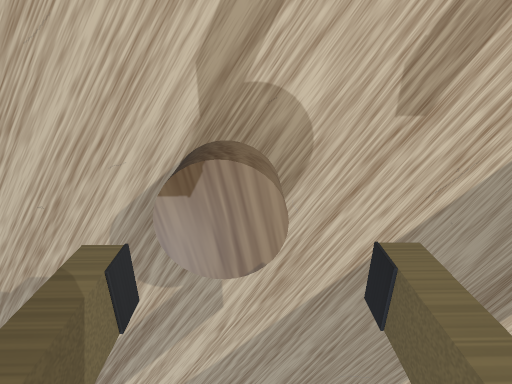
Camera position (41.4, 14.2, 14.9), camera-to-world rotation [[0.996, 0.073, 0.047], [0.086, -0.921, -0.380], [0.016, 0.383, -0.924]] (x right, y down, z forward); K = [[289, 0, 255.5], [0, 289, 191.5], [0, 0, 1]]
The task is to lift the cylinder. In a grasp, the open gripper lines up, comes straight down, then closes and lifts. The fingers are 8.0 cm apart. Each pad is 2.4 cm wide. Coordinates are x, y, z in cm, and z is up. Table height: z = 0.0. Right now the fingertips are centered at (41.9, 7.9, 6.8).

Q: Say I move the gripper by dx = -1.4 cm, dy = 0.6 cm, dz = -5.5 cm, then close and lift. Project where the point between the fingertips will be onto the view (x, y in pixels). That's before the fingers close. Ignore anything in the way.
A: (225, 190)

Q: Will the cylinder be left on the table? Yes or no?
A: No
